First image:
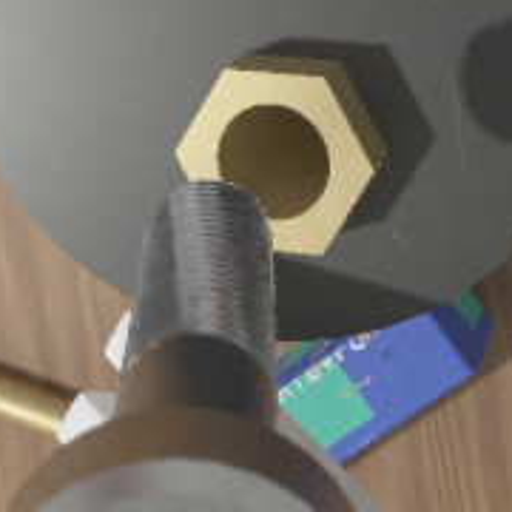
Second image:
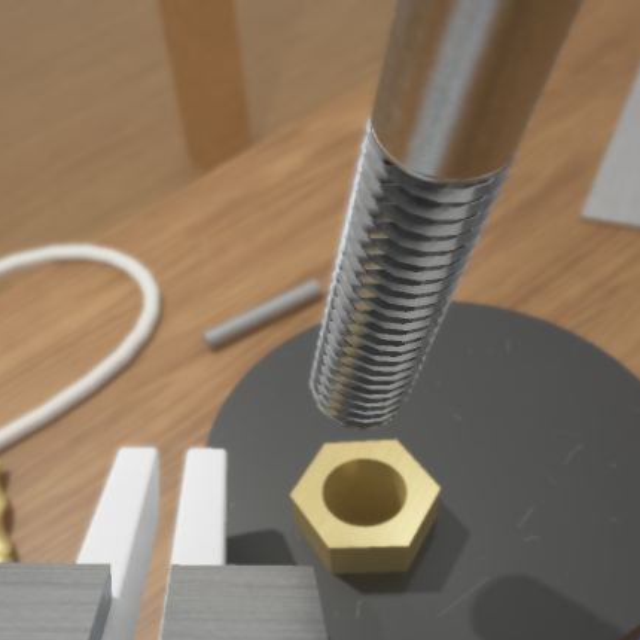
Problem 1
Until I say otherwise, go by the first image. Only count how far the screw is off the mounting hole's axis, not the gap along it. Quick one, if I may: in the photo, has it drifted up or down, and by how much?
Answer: Down, 1 mm
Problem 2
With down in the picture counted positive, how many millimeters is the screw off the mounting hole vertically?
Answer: 1 mm
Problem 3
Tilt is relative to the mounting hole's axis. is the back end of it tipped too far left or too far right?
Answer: right
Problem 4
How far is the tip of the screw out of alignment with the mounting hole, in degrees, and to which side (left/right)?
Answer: 16 degrees, left
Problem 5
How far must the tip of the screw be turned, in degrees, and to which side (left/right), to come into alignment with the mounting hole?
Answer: 16 degrees, right
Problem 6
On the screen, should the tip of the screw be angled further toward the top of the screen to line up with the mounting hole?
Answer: Yes
